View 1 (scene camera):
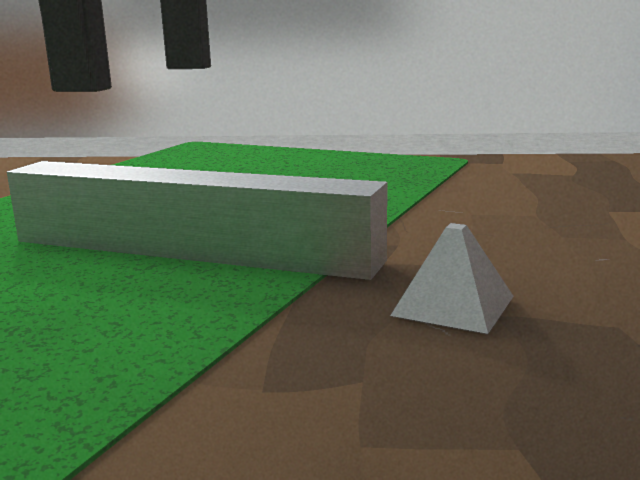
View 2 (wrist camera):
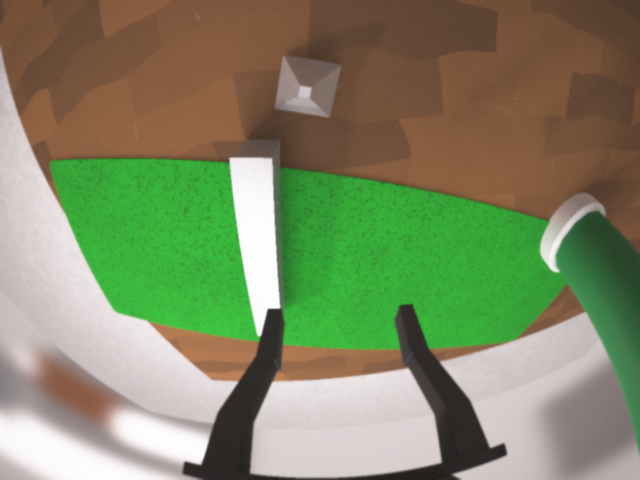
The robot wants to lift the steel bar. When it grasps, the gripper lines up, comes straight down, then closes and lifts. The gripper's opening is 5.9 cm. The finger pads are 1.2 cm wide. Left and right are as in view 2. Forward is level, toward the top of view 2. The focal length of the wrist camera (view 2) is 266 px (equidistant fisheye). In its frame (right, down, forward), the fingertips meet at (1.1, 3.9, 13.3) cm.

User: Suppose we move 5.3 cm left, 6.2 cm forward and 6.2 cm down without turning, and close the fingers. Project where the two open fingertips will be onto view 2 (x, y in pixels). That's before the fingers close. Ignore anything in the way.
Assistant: (198, 160) and (296, 152)

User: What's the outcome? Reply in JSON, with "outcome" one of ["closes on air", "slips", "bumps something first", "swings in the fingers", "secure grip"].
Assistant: {"outcome": "swings in the fingers"}
